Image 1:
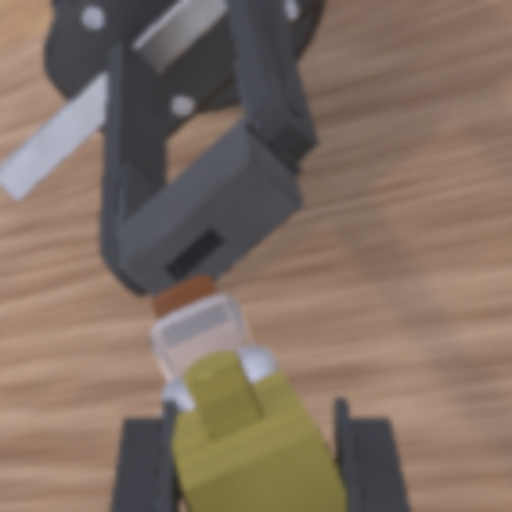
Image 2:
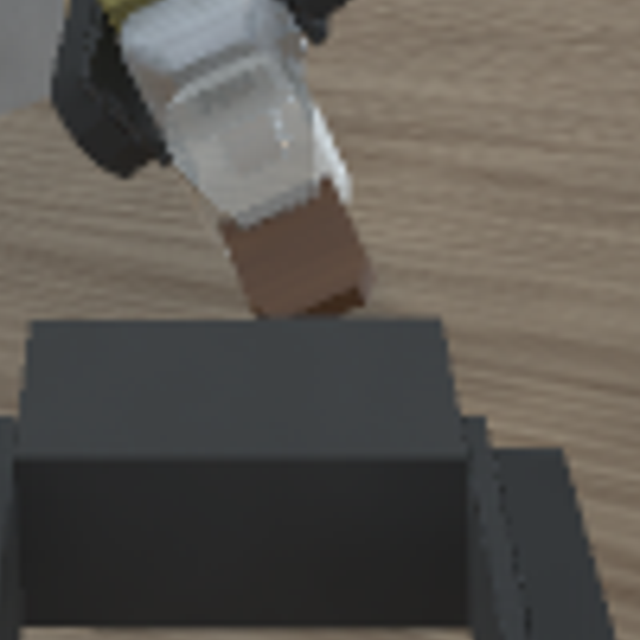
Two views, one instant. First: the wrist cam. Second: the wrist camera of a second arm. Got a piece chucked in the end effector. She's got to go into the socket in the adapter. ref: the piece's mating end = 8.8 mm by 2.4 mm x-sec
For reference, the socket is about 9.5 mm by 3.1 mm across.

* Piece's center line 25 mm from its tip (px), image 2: (250, 144)
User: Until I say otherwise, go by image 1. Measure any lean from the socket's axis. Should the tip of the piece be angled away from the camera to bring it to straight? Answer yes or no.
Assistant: no
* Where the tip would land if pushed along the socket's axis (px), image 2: (329, 384)
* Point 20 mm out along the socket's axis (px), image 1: (198, 319)
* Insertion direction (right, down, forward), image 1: [0.05, -0.23, 0.97]
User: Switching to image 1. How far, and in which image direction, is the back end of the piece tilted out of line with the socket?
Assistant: 7° to the right
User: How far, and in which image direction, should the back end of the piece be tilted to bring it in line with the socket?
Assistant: 7° to the left
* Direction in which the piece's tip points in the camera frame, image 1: [-0.07, -0.11, 0.99]
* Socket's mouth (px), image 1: (194, 255)
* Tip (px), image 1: (180, 289)
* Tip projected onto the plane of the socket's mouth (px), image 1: (179, 262)
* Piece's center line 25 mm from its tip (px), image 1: (209, 357)
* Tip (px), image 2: (322, 312)
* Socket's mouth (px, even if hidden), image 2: (292, 393)
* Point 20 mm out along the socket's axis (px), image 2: (281, 238)
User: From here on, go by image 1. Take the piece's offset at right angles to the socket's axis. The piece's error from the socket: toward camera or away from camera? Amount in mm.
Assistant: Away from camera, 1 mm.
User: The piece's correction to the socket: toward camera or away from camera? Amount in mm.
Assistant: Toward camera, 1 mm.
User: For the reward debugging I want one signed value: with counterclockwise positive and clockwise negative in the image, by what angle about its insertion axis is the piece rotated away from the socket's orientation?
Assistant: -21°
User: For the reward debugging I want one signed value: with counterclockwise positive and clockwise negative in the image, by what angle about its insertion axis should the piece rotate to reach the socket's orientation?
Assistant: 21°
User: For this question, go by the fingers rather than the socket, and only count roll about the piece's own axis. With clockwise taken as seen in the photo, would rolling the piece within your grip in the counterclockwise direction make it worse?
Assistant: Yes
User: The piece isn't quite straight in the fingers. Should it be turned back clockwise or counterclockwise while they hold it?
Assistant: It should be turned back clockwise, 21 degrees.
